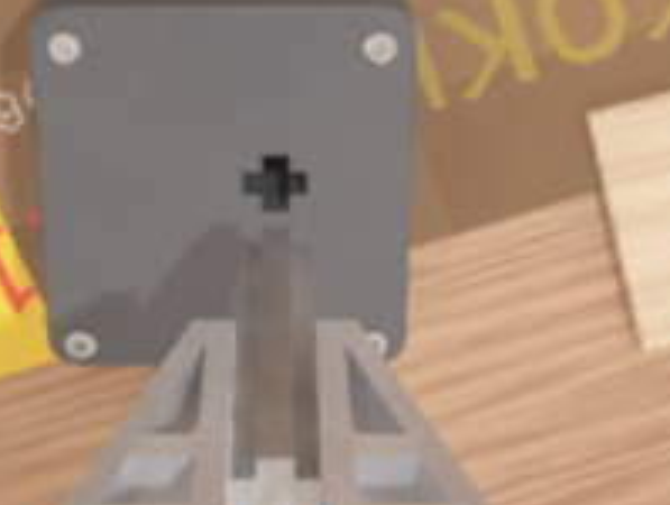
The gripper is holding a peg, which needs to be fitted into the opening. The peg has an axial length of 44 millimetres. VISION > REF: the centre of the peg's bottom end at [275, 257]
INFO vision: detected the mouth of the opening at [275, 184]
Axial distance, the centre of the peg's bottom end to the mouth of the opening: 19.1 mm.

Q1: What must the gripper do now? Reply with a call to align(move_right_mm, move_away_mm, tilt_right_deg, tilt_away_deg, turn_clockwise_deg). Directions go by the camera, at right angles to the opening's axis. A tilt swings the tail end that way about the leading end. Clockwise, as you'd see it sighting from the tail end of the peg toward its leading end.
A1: align(0.0, 0.1, 0, 0, 0)

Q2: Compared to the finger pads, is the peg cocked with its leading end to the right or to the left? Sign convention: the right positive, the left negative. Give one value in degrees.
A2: 0
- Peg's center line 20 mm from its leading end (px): [275, 351]
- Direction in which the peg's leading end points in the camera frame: [0.00, -0.33, 0.94]
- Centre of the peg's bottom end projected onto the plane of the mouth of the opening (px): [275, 183]
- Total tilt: 0°
